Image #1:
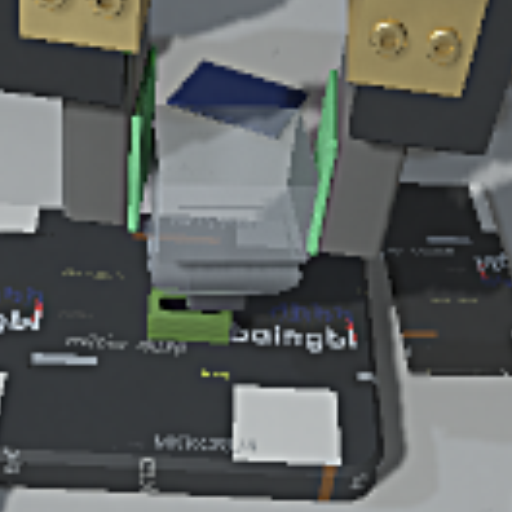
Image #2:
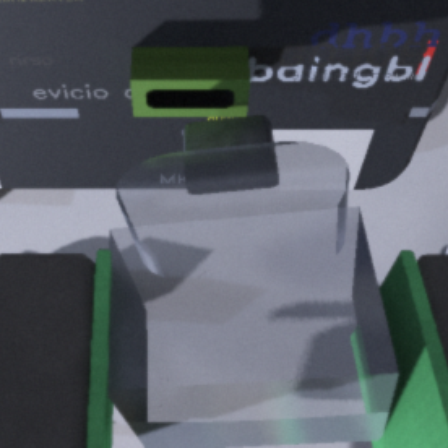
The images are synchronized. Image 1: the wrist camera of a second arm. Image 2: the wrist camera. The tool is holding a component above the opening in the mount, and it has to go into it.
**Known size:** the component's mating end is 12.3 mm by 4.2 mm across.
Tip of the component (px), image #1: (216, 303)
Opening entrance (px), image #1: (190, 304)
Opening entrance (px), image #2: (190, 99)
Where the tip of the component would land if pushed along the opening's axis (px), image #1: (215, 314)
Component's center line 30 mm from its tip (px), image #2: (247, 343)
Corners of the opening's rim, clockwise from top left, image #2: (145, 89), (235, 89), (233, 108), (146, 108)
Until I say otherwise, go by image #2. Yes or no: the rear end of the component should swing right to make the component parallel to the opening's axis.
No
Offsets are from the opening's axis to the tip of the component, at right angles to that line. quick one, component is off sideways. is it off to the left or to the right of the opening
to the right
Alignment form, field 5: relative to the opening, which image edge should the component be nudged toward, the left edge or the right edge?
Left edge
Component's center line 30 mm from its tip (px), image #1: (230, 180)
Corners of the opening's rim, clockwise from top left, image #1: (159, 295), (221, 299), (220, 314), (158, 310)
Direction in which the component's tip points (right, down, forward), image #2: [0.00, -0.74, 0.67]
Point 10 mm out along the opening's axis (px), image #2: (190, 158)
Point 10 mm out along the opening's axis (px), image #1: (191, 267)
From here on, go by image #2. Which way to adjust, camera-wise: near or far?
Near.
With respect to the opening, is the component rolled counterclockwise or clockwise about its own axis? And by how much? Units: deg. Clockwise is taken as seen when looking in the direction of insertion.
Counterclockwise, 8 degrees
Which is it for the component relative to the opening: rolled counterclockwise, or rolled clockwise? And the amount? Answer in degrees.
Counterclockwise, 8 degrees
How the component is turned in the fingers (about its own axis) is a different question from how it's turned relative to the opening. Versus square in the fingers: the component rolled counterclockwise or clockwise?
Counterclockwise
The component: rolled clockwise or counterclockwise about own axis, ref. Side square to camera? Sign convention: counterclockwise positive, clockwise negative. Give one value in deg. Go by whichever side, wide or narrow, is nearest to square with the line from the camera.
2
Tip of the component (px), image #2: (226, 127)
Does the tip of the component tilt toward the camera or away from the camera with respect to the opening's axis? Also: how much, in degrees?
Away, 1 degree
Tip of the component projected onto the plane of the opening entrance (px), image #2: (225, 109)
